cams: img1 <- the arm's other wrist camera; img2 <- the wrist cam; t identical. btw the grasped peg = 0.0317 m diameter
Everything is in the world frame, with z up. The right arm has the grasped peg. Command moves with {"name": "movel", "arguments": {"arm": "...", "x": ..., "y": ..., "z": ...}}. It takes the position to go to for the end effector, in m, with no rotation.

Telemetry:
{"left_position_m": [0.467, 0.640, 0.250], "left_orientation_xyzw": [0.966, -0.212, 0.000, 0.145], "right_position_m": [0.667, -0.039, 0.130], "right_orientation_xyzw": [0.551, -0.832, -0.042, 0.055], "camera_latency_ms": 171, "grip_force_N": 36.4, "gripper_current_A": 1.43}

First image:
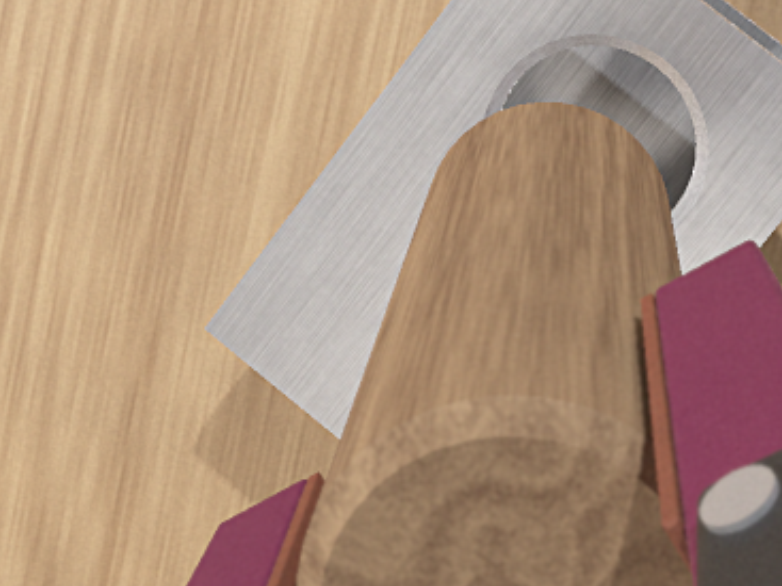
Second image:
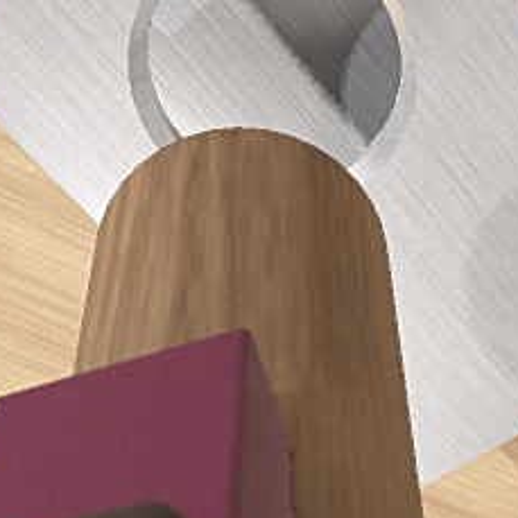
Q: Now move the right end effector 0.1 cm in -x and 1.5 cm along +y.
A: {"name": "movel", "arguments": {"arm": "right", "x": 0.666, "y": -0.024, "z": 0.130}}
